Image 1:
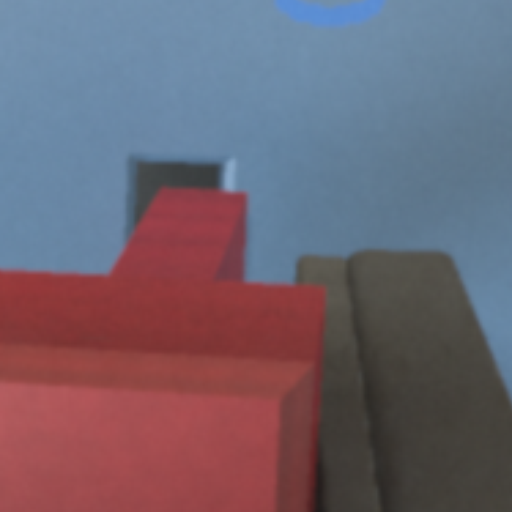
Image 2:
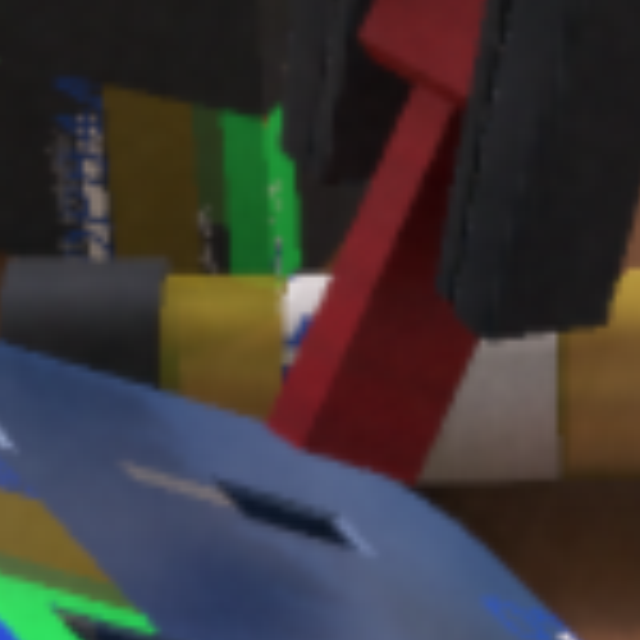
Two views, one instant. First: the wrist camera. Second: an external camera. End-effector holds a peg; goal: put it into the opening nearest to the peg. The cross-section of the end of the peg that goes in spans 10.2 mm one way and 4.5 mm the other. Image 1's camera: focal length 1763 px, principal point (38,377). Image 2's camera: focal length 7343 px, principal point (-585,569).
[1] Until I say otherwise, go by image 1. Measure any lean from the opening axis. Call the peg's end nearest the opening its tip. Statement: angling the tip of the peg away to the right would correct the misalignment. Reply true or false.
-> false
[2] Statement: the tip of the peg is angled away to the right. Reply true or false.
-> true
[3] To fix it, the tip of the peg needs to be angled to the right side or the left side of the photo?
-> It needs to be angled to the left side.
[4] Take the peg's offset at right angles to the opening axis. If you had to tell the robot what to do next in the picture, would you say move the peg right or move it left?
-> I'd say move it left.
